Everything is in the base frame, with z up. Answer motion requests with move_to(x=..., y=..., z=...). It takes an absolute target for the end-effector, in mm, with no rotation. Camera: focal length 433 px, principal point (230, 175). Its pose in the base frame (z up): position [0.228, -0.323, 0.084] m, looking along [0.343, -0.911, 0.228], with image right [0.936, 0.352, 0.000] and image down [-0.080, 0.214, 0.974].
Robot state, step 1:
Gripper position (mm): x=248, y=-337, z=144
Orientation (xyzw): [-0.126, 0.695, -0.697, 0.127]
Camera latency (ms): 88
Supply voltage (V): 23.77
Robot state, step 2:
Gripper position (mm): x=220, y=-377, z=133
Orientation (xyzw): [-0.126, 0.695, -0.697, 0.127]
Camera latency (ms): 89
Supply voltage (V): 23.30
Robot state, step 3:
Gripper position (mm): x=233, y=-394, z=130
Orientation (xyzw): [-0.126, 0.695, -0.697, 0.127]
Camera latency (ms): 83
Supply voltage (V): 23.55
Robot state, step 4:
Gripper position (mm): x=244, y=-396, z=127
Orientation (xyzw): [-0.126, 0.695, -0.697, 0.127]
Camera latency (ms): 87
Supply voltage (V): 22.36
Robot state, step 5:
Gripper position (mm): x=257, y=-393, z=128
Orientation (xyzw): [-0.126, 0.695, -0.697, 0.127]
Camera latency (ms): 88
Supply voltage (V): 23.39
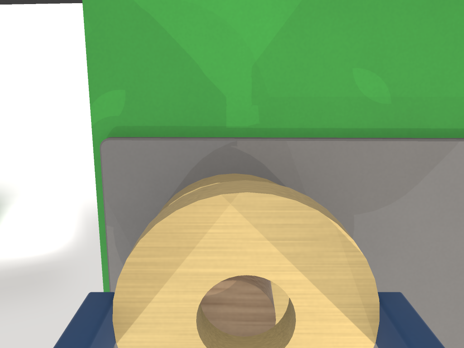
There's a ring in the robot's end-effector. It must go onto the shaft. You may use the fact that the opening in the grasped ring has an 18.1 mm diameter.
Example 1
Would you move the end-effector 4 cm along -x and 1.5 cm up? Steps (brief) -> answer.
Now at x=257, y=-393, z=128
Move by x=-40, y=0, z=15
x: 257 - 40 = 217
y: -393 + 0 = -393
z: 128 + 15 = 143
So: move_to(x=217, y=-393, z=143)
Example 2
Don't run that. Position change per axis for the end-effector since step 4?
x=13, y=3, z=1
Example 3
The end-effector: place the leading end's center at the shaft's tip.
move_to(x=255, y=-394, z=134)
